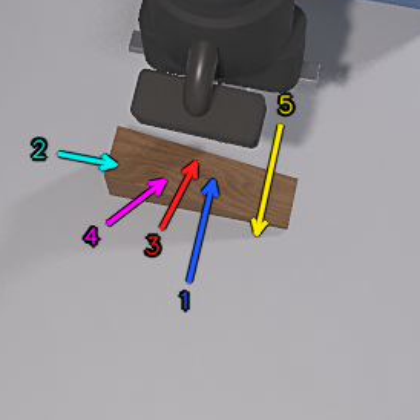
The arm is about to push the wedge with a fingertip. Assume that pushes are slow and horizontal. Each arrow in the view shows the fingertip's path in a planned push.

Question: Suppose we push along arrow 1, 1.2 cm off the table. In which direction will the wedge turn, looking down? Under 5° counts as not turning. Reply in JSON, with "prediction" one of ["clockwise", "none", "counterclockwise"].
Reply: {"prediction": "counterclockwise"}
